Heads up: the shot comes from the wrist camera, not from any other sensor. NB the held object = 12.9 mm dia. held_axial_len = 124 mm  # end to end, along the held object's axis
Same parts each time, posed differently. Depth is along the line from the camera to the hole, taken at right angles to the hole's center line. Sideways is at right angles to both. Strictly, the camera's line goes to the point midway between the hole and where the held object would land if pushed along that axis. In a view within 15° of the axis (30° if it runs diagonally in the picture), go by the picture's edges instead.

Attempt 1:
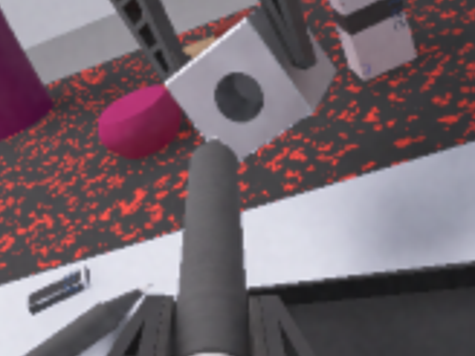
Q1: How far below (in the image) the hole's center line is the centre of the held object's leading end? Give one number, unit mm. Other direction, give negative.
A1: 3.0
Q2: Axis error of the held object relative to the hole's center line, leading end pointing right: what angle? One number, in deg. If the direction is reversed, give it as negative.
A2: -17
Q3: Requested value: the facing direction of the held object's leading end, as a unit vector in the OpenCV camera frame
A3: [-0.01, -0.51, 0.86]

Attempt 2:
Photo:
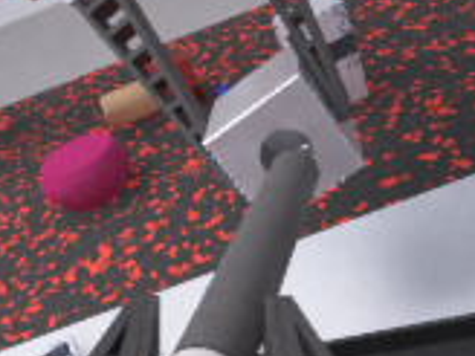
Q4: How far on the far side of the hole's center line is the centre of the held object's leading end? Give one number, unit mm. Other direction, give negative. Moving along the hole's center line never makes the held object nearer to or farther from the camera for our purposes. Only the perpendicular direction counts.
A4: -5.4
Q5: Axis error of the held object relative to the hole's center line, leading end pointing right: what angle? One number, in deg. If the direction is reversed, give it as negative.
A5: 9
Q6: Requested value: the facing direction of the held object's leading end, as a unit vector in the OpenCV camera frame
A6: [0.24, -0.48, 0.85]

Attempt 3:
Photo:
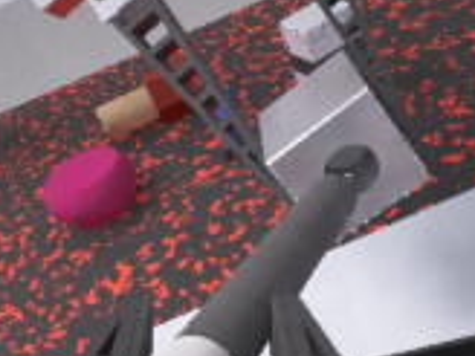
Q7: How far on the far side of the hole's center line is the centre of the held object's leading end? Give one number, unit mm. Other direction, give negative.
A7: -1.6
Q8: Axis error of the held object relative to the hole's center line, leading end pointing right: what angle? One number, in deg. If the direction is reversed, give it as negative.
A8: 16
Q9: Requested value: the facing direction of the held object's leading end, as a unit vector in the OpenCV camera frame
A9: [0.35, -0.39, 0.85]

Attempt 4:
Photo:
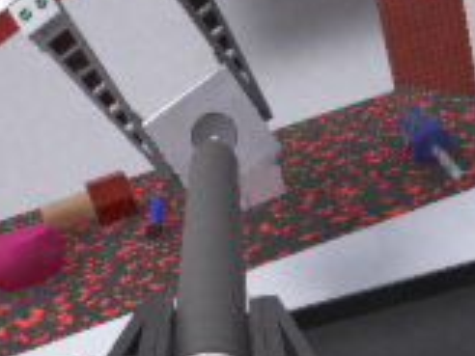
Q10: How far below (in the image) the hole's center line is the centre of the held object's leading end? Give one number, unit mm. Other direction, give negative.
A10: 0.4
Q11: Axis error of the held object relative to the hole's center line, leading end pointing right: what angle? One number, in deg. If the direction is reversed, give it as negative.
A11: 1
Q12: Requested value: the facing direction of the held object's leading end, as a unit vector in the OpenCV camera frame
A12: [-0.01, -0.51, 0.86]

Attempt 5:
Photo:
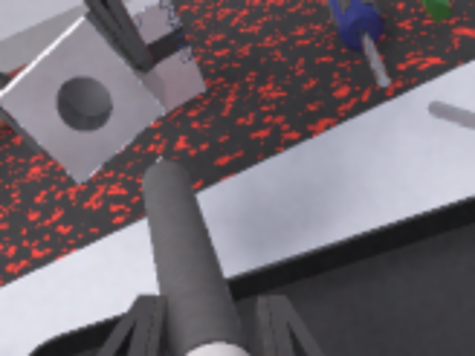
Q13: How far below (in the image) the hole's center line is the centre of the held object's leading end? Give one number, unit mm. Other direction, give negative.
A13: 14.2
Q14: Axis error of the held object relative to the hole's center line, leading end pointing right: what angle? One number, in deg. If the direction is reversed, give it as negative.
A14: -4
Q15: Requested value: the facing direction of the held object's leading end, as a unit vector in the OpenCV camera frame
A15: [-0.16, -0.45, 0.88]

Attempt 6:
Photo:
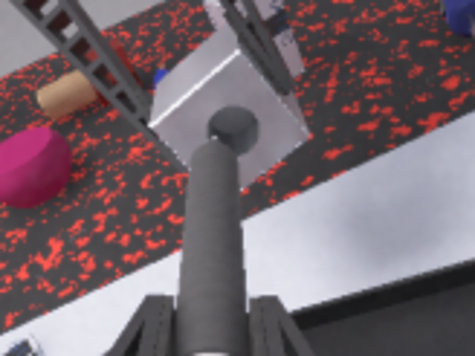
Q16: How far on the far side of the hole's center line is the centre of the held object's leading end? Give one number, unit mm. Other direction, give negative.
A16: -3.1
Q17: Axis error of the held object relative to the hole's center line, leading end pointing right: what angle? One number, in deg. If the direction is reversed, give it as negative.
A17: 1
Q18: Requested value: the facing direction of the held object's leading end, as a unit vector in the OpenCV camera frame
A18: [-0.01, -0.51, 0.86]

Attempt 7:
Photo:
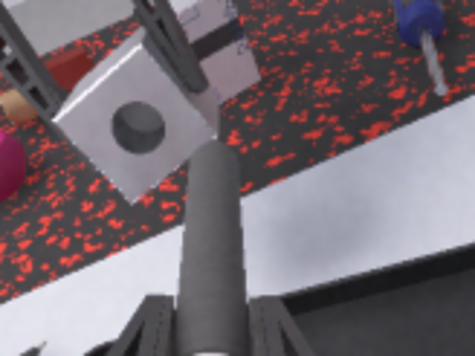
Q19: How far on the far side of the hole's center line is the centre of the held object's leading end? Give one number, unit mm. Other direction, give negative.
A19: -4.8
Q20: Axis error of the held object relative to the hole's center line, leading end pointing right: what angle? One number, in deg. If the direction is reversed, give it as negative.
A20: 0
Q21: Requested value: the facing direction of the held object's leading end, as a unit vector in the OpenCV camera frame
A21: [-0.01, -0.51, 0.86]

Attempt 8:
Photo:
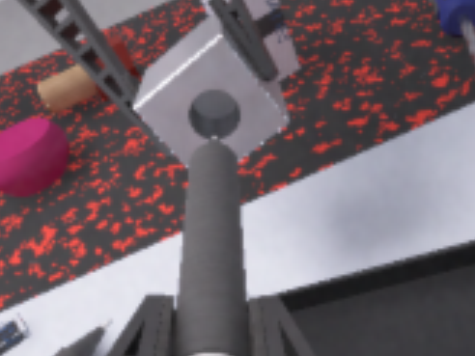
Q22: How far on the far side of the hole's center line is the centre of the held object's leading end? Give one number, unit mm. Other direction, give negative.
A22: 0.0
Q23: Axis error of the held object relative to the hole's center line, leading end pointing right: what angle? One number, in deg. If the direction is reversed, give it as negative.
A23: 0
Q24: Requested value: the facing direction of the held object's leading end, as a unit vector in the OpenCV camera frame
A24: [-0.01, -0.51, 0.86]
